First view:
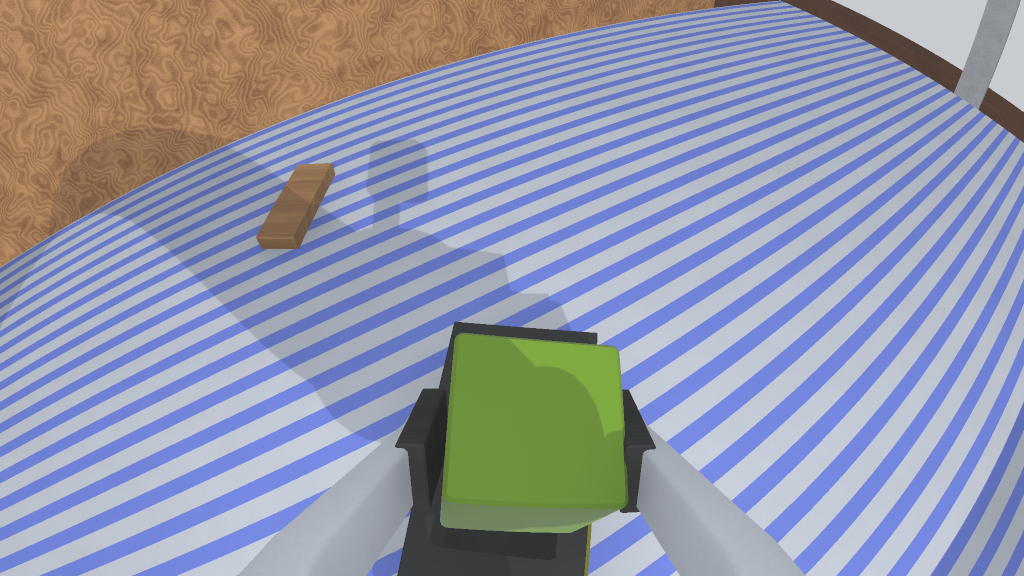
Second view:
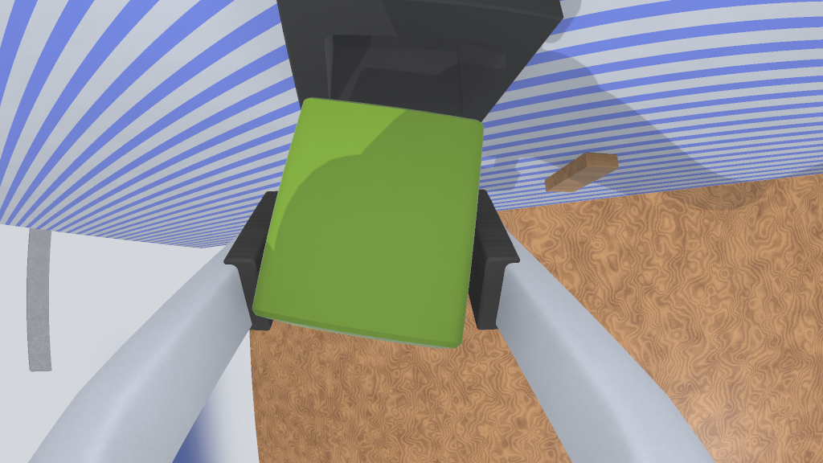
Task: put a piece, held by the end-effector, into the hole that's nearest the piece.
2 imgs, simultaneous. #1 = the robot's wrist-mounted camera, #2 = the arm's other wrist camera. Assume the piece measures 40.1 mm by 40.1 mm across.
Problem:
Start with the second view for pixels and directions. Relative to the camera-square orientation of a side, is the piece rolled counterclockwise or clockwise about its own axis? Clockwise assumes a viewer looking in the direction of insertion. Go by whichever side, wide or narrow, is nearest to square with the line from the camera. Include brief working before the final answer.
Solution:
Across its leading end, its midline runs from (320, 137) to (466, 158)
Square to the camera, that would run from (319, 135) to (465, 160)
So it's rolled about 4° counterclockwise
=> Counterclockwise

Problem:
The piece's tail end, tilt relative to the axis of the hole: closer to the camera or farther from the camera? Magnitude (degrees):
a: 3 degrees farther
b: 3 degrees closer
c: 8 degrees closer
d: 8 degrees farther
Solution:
c

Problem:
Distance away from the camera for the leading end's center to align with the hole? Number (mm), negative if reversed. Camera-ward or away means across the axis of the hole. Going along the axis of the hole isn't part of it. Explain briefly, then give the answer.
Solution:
The second view: leading end at (392, 147), hole at (406, 81)
The first view: leading end at (510, 467), hole at (500, 495)
Let g be the gap along the axis, d the offset away from the second view's camera, and s the offset to the right in the second view
s ≈ -3.9 mm
In the second view it looks 16.7 mm out along the axis: 0.88 g + 0.48 d + 0.01 s = 16.7
In the first view it looks 8.0 mm out along the axis: 0.32 g + 0.94 d + 0.15 s = 8.0
Solving: g = 17.2 mm, d = 3.3 mm
=> -3.3

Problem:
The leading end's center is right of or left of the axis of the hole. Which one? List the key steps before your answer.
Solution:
Leading end at (392, 147), hole at (406, 81)
Gap along the axis ≈ 17.3 mm
Pushed straight in, it lands at (391, 87)
Its miss has a component of 14.6 px left
Scale that way ≈ 3.77 px/mm
Offset = 14.6 / 3.77 = 3.9 mm
=> Left

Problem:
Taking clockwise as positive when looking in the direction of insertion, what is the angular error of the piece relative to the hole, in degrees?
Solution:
-6°

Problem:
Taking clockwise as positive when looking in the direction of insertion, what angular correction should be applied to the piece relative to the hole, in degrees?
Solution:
6°

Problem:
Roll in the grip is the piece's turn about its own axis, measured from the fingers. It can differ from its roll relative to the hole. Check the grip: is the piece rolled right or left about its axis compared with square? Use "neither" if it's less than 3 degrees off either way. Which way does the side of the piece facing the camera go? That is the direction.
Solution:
neither

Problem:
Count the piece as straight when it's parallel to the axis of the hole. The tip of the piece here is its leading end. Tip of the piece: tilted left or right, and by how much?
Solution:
Right by 10°

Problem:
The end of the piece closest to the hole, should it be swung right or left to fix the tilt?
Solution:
It should be swung left.
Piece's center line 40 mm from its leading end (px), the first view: (533, 428)
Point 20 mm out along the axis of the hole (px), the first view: (497, 474)
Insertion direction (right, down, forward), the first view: [0.03, 0.66, 0.75]
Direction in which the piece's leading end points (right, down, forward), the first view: [-0.14, 0.55, 0.83]
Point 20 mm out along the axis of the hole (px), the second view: (408, 152)
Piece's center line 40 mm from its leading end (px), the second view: (365, 303)
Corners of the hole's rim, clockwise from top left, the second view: (324, 34), (507, 46), (461, 116), (329, 112)
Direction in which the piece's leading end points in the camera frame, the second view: [0.14, -0.95, 0.28]
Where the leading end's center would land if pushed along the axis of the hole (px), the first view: (512, 485)
